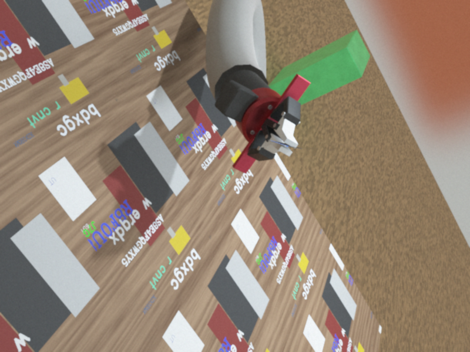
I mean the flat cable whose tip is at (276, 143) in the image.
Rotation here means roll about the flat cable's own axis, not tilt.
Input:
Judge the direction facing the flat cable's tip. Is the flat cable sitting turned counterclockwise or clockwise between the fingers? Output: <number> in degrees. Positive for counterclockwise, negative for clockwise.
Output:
19
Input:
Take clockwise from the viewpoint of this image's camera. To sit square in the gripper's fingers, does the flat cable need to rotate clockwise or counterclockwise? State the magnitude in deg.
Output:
clockwise, 19 degrees
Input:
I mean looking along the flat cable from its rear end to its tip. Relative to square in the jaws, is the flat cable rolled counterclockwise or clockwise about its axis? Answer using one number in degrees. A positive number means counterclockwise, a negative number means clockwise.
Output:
-19
